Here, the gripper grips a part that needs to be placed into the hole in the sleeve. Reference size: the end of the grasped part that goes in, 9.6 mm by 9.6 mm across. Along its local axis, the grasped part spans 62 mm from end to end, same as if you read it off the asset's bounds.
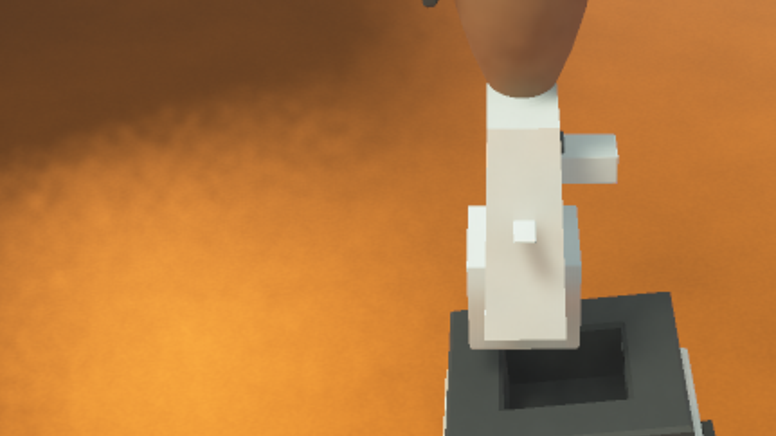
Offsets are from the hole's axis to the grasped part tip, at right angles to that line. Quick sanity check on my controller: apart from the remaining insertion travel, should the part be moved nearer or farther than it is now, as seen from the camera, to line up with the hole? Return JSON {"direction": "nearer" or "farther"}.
{"direction": "nearer"}
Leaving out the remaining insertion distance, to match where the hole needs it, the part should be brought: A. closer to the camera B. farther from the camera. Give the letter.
A
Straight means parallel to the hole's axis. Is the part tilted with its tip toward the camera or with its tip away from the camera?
It's tilted 2° with its tip away from the camera.
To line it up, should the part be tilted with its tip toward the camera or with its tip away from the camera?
Tilt it 2° with its tip toward the camera.
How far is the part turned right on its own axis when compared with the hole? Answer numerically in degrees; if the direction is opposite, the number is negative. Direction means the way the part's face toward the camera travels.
0
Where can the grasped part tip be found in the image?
x=523, y=318
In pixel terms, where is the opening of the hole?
x=563, y=364
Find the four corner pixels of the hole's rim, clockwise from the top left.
x=502, y=334, x=620, y=323, x=629, y=396, x=503, y=407
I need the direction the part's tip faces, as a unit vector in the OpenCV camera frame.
[0.01, 0.79, 0.61]
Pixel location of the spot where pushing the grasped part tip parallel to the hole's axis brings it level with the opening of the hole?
x=527, y=349
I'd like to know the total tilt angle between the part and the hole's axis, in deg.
6 degrees
